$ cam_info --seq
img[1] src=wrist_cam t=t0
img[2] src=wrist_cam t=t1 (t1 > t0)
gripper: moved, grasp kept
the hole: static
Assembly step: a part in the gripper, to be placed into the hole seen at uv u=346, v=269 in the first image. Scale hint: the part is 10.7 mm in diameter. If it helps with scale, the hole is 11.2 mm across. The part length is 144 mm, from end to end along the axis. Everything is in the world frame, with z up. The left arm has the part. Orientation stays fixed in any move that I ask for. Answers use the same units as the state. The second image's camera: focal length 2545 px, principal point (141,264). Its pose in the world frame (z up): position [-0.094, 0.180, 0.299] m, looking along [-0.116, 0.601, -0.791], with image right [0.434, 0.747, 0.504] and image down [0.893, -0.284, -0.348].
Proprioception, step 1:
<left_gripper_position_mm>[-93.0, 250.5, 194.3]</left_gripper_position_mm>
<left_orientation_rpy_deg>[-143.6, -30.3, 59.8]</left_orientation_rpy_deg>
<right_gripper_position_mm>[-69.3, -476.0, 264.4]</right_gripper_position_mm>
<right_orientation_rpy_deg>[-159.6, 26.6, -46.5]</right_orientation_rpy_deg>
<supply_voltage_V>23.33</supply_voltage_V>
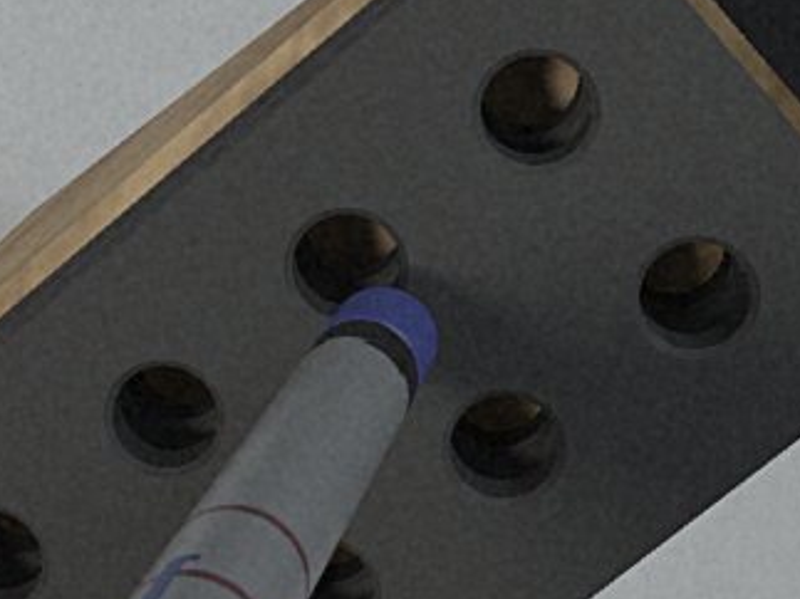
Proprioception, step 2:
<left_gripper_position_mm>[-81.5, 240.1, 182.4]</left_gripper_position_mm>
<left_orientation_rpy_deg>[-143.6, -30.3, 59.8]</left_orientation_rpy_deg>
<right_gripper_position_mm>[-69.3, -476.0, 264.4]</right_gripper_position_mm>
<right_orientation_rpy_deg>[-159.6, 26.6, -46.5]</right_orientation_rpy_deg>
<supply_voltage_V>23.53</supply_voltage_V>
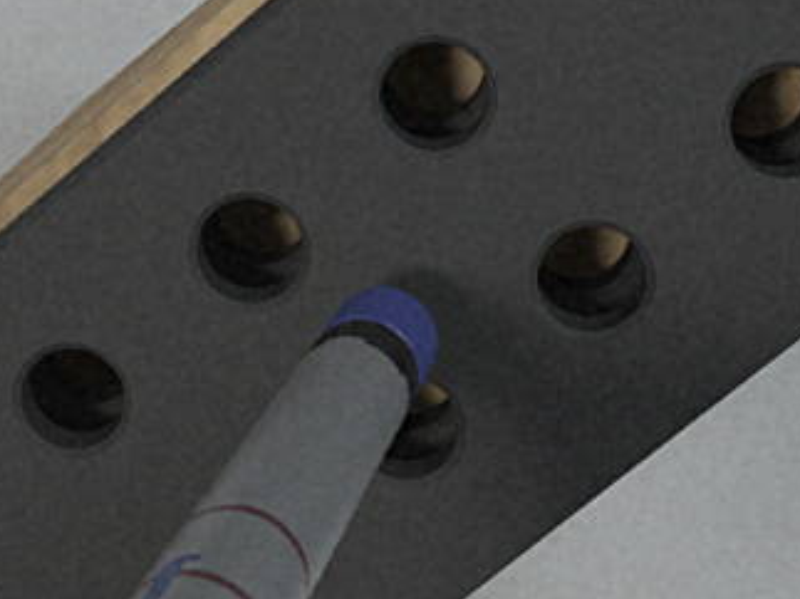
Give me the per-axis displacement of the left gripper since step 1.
[11.5, -10.4, -11.9]
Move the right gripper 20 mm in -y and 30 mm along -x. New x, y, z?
[-99.3, -496.0, 264.4]
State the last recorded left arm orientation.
[-143.6, -30.3, 59.8]
